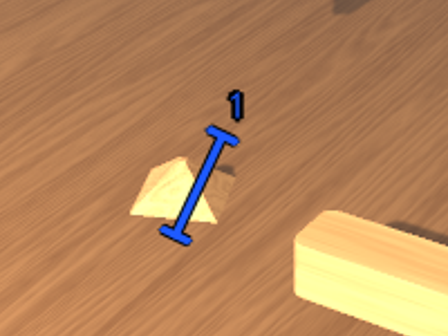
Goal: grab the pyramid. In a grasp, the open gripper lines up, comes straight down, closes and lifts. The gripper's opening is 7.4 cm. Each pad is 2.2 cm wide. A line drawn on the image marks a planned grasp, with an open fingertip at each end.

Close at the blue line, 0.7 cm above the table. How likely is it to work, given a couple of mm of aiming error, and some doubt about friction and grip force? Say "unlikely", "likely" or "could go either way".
unlikely
